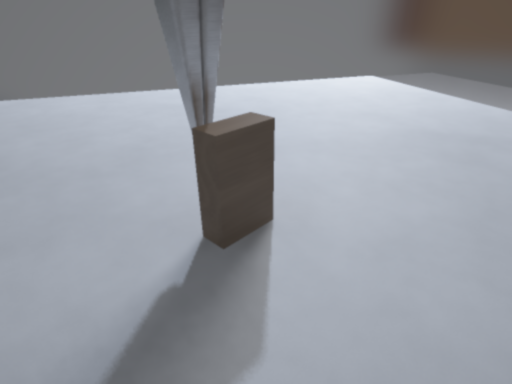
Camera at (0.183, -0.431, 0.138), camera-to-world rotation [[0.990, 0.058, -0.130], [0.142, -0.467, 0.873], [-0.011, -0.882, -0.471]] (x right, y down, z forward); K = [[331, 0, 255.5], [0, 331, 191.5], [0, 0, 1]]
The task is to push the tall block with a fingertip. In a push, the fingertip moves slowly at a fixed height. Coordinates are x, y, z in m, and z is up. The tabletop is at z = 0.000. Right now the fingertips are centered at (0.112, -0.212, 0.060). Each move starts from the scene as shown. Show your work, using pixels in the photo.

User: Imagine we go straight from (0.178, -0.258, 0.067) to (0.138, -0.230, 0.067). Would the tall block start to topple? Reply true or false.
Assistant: Center of mass: (237, 179)
Path: (291, 158) to (231, 138)
The push is 0.067 m up, and the edge of the base is 0.011 m past the center of mass.
Tipping takes table friction over about 0.2, and most tables have more.
Answer: true

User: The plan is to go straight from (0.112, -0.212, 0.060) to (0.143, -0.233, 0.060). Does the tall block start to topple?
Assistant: Center of mass: (237, 179)
Path: (202, 139) to (238, 151)
The push is 0.060 m up, and the edge of the base is 0.011 m past the center of mass.
Tipping takes table friction over about 0.2, and most tables have more.
Answer: Yes
